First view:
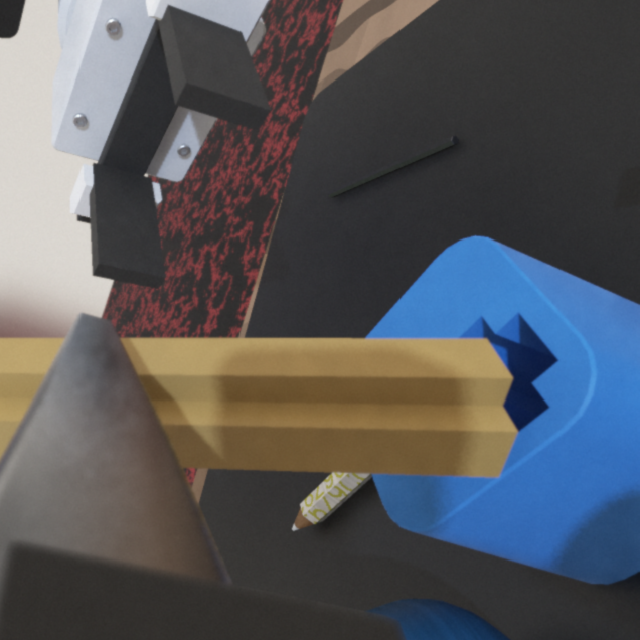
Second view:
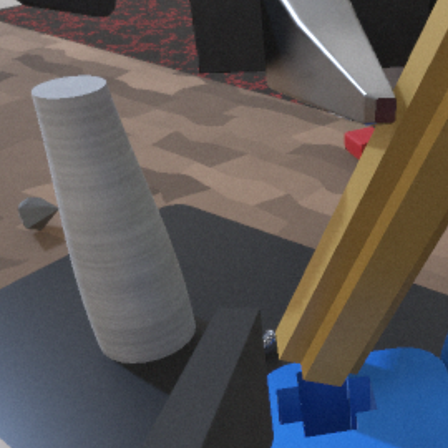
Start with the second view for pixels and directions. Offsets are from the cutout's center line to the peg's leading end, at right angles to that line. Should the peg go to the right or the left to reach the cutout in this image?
The right
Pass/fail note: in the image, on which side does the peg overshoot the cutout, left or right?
Left
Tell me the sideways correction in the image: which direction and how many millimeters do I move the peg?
Right, 1.1 mm
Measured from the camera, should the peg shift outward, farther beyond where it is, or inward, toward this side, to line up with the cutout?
Inward
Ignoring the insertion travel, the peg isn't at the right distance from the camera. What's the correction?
Bring it closer to the camera.
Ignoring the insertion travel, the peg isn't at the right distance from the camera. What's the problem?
It's too far from the camera.
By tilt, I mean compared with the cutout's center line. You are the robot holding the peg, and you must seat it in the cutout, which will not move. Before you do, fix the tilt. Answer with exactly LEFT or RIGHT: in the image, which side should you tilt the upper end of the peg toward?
LEFT
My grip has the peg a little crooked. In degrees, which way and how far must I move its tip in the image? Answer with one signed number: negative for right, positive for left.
-27.6°
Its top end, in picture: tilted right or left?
right
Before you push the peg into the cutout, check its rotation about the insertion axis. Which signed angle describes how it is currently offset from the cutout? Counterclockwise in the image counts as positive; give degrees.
+2.6°
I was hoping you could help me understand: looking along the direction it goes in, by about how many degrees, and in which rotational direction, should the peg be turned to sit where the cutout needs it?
2.6° clockwise
